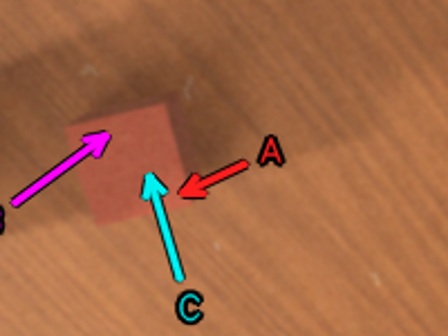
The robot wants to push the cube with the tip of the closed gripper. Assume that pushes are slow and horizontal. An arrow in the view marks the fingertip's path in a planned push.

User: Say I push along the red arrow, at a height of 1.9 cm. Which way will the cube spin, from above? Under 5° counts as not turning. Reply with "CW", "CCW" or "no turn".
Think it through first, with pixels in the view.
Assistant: The push goes from [244, 164] to [183, 192].
In the view, it goes mostly left.
The center of mass is at [138, 156].
The push's line passes below the center of mass.
Pushing left, below the center of mass, turns it clockwise.
Answer: CW
